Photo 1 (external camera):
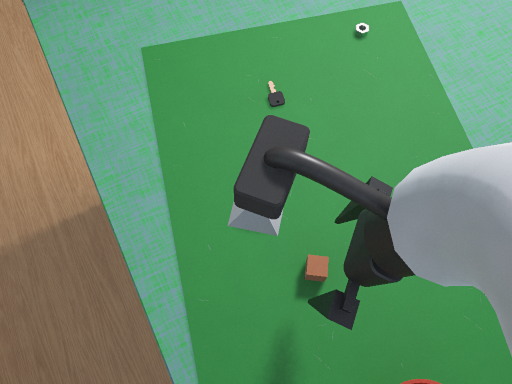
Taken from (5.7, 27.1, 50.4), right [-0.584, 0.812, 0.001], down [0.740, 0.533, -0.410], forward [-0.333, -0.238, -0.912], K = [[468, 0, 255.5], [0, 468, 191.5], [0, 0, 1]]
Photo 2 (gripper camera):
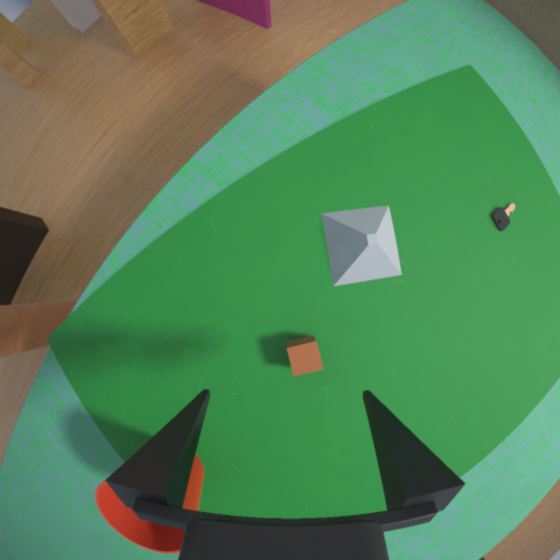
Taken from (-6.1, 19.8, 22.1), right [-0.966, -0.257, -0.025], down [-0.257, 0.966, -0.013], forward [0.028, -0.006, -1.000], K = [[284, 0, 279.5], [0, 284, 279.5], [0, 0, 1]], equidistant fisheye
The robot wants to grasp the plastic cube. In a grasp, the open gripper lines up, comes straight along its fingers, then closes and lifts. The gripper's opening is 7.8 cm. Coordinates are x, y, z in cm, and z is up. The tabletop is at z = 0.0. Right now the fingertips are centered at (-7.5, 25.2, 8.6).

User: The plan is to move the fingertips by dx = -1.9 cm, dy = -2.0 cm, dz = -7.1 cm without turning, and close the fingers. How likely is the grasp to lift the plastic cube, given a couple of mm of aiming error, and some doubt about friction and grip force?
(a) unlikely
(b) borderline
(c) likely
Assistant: b

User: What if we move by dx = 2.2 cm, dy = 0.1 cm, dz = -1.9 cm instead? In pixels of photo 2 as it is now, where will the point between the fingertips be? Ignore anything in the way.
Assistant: (249, 374)

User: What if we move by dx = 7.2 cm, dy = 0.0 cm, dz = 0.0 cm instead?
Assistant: (153, 354)
